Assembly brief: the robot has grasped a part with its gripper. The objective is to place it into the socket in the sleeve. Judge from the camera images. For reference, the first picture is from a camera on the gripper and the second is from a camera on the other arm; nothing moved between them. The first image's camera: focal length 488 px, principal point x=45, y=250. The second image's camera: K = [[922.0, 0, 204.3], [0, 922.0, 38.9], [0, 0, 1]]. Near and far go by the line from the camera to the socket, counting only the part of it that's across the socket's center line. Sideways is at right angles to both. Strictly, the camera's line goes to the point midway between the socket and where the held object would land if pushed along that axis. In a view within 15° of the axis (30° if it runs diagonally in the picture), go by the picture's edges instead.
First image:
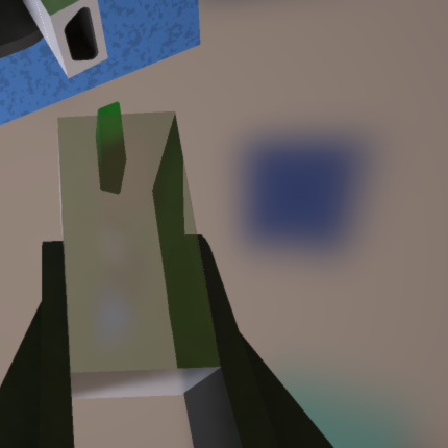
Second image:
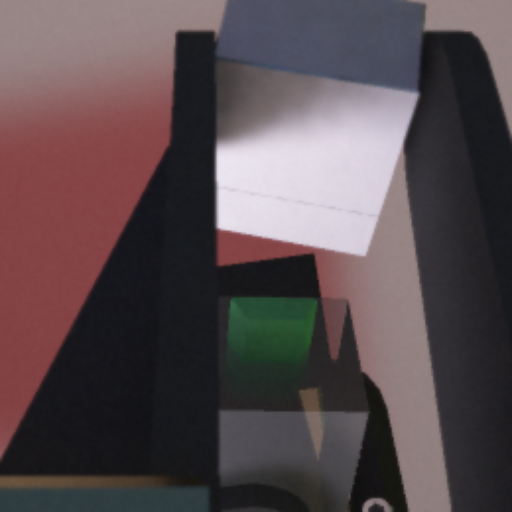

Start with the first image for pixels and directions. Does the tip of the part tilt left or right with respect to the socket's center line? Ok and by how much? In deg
right, 19 degrees
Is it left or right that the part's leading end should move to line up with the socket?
right
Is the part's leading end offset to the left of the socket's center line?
yes
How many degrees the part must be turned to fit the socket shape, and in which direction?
12° counterclockwise
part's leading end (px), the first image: x=106, y=122
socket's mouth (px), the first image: x=81, y=38
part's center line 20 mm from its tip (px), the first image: x=120, y=253
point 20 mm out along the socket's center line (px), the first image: x=141, y=131
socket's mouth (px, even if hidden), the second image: x=293, y=202
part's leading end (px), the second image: x=275, y=308
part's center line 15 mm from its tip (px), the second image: x=263, y=405
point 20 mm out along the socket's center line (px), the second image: x=278, y=293
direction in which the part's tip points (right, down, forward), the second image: [0.04, -0.84, -0.54]
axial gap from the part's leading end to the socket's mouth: 16 mm
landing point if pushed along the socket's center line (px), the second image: x=286, y=237
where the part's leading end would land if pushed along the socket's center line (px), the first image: x=62, y=49
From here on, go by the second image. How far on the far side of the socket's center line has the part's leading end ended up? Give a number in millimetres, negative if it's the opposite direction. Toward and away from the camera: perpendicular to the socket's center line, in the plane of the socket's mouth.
-3
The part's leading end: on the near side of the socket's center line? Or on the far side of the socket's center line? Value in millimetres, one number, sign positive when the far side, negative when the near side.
-3
